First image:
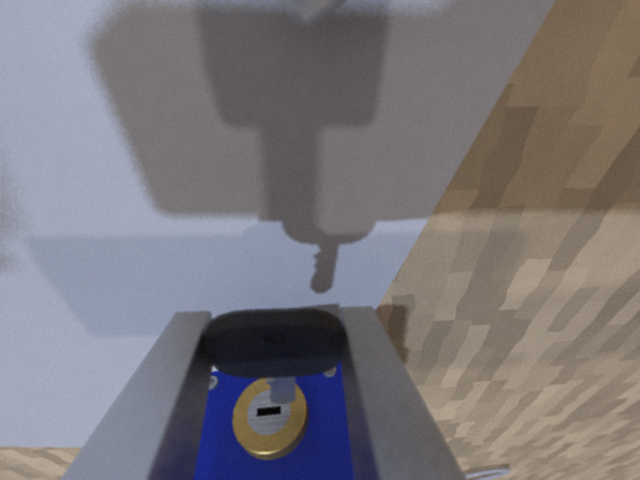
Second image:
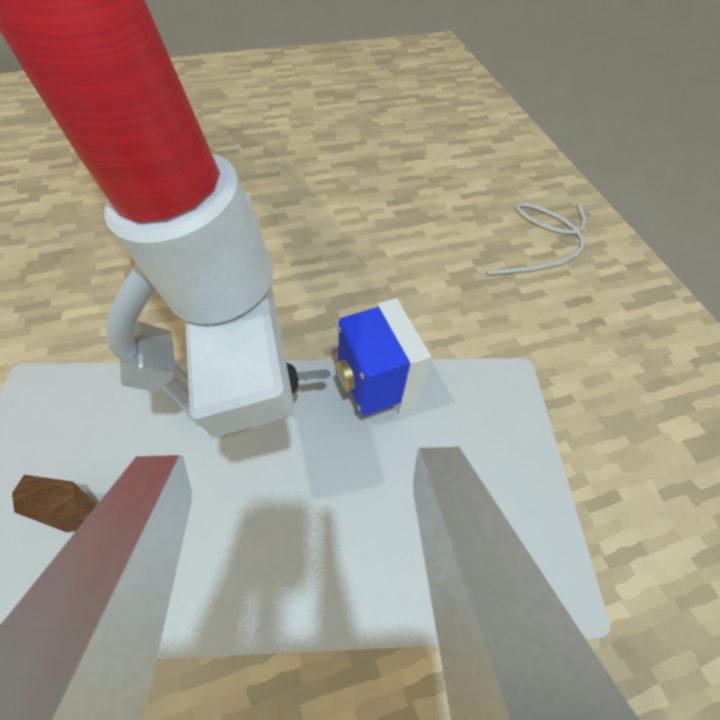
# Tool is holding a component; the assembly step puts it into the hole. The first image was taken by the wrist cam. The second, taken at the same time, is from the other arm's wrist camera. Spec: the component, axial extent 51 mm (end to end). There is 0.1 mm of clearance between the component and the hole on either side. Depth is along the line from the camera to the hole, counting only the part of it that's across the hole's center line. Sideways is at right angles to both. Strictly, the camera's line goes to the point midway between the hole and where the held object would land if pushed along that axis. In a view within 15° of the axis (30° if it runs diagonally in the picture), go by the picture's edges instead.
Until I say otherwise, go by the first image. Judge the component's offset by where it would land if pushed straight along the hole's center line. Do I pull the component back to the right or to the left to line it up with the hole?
left

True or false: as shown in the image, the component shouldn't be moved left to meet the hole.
False

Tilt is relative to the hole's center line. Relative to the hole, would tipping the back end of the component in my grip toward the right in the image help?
No

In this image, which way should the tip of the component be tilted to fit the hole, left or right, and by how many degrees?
Right, 4.4 degrees

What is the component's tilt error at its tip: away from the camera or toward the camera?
The tip is off by 10.7° away from the camera.
